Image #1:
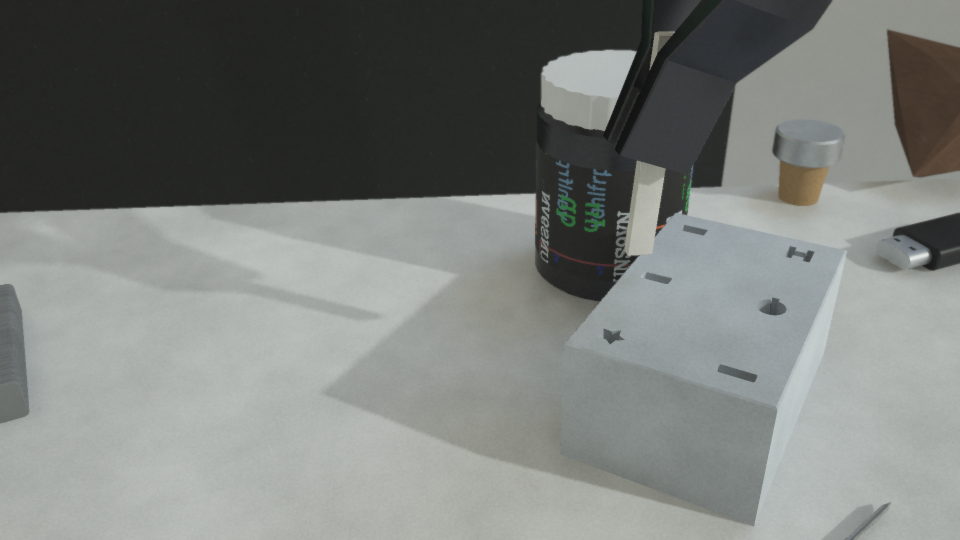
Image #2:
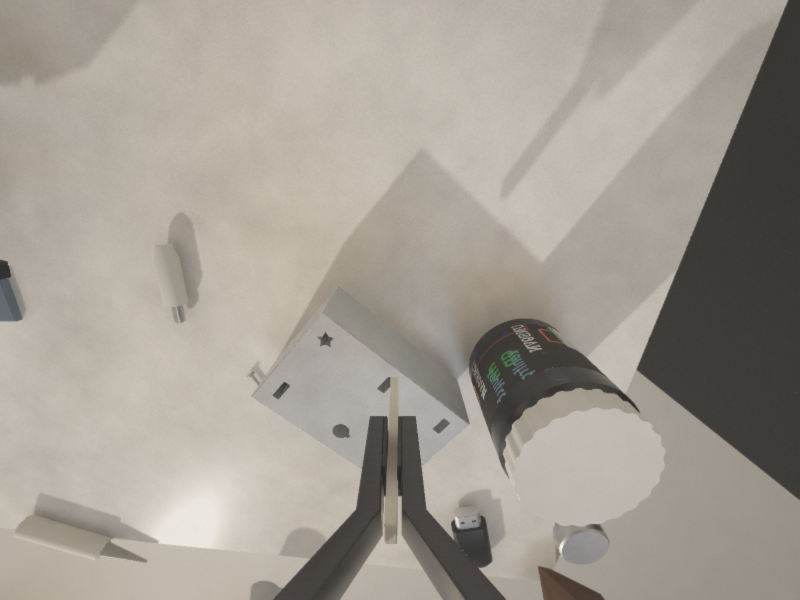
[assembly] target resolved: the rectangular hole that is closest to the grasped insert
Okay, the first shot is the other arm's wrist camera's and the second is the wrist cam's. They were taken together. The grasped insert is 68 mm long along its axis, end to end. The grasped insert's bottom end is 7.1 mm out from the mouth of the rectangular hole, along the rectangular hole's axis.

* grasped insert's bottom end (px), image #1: (637, 253)

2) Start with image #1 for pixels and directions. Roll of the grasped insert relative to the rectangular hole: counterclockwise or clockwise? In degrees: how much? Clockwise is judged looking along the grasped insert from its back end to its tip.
counterclockwise, 41°
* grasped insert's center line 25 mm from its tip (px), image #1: (649, 178)
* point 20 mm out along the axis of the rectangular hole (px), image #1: (662, 220)
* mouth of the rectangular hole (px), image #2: (386, 385)

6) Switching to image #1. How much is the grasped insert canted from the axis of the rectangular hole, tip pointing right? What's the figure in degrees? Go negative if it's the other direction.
-3

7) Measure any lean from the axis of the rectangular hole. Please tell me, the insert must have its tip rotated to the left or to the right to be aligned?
To the right.

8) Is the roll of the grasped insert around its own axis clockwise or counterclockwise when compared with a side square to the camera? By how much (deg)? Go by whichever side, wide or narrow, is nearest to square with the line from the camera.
counterclockwise, 24°

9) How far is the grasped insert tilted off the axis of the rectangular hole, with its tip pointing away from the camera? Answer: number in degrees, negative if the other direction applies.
-1
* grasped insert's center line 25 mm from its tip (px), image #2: (393, 423)
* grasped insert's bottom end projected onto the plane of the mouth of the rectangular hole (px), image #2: (394, 375)
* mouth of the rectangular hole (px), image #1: (656, 277)
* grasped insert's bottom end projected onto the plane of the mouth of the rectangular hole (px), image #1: (636, 272)

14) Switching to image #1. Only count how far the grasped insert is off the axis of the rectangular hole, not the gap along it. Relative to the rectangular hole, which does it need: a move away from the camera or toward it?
toward

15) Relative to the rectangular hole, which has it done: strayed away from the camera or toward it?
away
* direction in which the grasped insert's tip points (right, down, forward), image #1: [-0.04, 0.87, 0.50]
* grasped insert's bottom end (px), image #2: (394, 384)

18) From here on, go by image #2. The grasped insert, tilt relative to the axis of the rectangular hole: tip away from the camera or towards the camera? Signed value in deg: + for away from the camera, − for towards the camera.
-3

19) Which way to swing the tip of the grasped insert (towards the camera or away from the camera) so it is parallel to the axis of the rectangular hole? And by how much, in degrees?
away, 3°
